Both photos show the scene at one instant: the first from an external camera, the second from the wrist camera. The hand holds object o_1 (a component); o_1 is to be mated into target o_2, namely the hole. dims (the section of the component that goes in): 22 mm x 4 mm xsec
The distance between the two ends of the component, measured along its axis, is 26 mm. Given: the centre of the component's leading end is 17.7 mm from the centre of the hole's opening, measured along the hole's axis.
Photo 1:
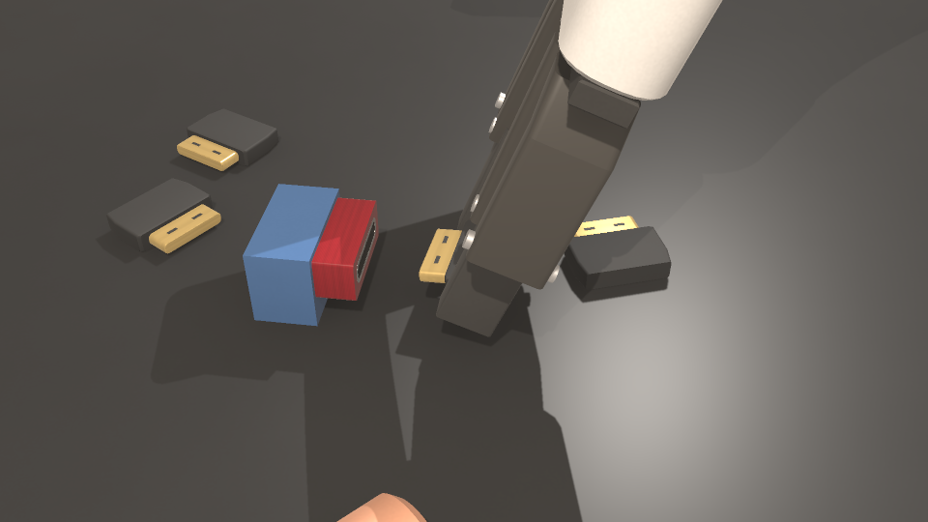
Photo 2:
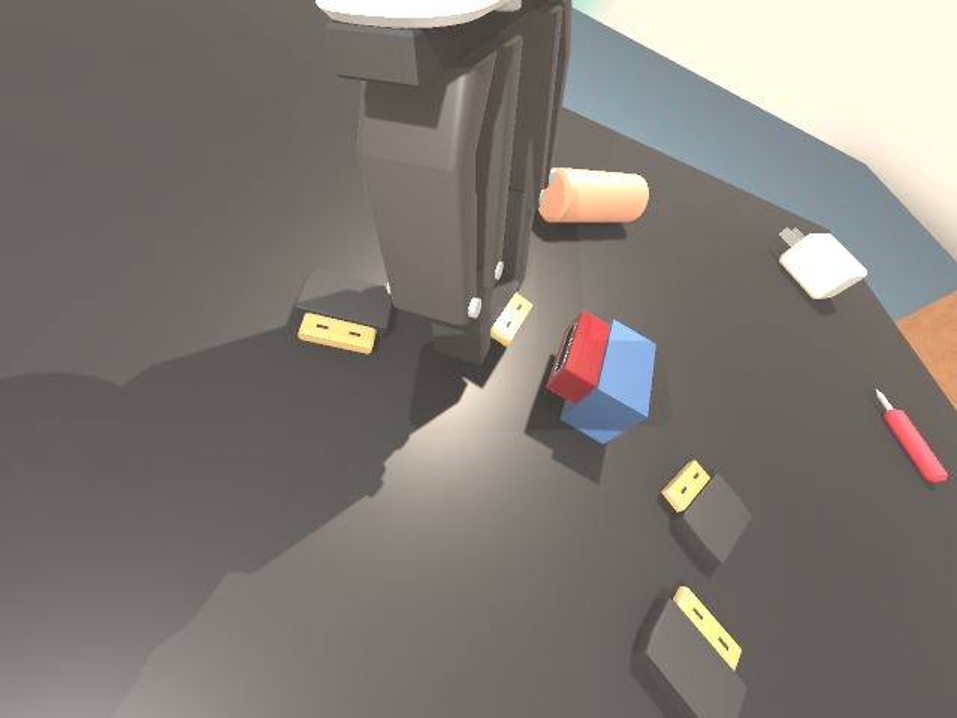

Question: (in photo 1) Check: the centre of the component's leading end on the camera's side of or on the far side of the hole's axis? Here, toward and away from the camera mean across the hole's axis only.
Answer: far side
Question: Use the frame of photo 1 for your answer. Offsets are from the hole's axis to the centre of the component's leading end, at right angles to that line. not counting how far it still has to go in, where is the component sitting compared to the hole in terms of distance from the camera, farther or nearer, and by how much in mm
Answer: farther, 1.1 mm
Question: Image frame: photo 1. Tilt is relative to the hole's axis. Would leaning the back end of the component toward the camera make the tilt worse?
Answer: Yes
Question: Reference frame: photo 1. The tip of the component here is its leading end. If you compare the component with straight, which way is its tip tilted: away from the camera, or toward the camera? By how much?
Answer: Away from the camera, 7 degrees
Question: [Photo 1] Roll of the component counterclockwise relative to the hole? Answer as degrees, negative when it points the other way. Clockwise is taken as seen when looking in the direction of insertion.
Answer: -2
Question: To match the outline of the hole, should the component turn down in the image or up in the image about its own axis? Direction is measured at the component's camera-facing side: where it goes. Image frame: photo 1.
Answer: down
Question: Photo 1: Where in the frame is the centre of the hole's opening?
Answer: (366, 249)
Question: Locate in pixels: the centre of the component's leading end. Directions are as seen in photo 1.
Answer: (429, 254)
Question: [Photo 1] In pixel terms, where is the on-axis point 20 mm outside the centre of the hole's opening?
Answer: (436, 255)
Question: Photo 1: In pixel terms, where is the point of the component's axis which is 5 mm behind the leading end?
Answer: (446, 255)
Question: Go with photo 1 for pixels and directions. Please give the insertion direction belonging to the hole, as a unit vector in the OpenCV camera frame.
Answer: [-0.99, -0.09, 0.10]
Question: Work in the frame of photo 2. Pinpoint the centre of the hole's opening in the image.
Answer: (565, 347)
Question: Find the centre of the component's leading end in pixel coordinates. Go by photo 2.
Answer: (520, 325)
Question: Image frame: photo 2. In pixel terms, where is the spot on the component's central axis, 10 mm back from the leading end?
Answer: (497, 308)
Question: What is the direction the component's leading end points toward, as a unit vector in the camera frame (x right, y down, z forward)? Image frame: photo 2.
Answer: [0.81, 0.59, 0.06]
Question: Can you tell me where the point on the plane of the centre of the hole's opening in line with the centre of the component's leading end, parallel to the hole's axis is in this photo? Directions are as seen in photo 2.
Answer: (563, 350)
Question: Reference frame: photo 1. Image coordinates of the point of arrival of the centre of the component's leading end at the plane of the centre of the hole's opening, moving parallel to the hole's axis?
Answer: (367, 248)
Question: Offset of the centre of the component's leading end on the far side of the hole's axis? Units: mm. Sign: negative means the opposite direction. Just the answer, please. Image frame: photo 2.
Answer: -0.3
